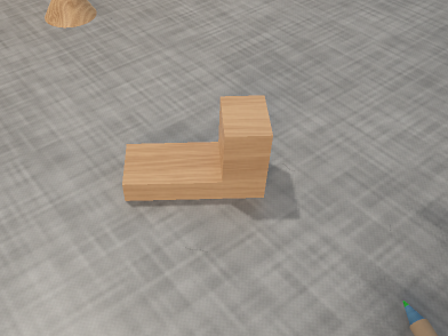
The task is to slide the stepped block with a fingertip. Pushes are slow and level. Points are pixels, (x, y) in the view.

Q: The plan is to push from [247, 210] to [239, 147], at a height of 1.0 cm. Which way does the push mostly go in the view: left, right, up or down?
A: up

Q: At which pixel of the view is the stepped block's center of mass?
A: [214, 157]

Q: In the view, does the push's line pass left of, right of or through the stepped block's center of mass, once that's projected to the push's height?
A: Right of it

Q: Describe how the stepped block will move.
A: It slides, and turns counterclockwise by about 40° (seen from above).
